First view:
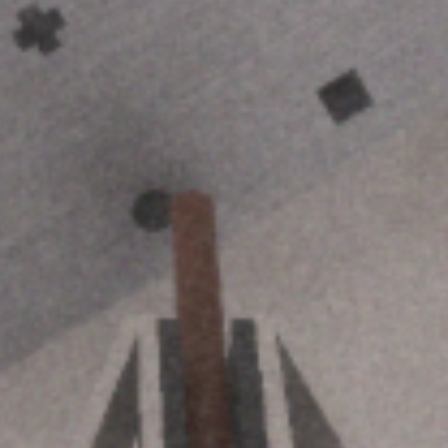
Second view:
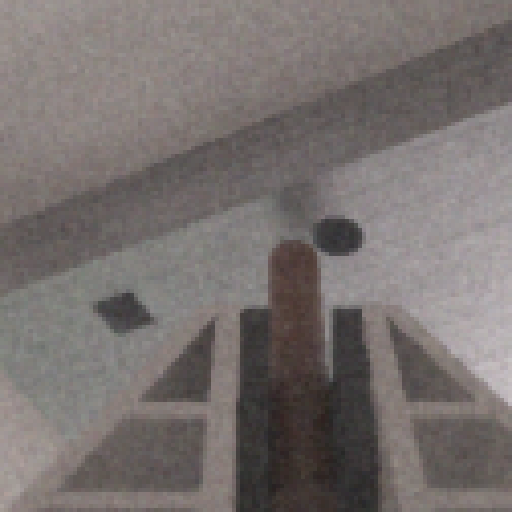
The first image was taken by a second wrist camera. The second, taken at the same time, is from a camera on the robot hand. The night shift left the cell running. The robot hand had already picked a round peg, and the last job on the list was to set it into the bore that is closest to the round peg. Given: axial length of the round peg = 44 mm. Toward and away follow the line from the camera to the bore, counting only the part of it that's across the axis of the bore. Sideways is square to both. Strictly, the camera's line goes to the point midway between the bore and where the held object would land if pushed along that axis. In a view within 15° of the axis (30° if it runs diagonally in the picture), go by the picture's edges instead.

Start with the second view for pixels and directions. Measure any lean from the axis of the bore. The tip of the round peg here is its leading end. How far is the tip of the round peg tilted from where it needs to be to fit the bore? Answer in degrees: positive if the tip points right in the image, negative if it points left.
-5°
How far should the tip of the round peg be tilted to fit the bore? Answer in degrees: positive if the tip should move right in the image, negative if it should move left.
+5°
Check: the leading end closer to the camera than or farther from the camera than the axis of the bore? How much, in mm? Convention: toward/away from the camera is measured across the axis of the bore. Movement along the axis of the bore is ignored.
1.7 mm farther
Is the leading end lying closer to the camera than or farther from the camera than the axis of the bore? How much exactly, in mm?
1.7 mm farther
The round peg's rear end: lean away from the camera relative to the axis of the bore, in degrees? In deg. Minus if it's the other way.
-19
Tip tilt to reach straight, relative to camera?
19° toward the camera.
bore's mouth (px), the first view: [154, 211]
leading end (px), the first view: [192, 207]
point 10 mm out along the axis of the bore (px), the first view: [166, 243]
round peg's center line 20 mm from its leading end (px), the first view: [200, 328]
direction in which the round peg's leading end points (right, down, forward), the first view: [0.00, -0.58, 0.82]
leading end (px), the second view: [293, 263]
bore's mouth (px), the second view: [337, 236]
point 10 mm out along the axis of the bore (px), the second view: [329, 306]
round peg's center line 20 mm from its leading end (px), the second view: [298, 356]
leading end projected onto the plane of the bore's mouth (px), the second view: [296, 244]
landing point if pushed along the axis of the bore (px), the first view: [188, 198]
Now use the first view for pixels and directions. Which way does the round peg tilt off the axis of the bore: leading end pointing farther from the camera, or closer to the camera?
closer
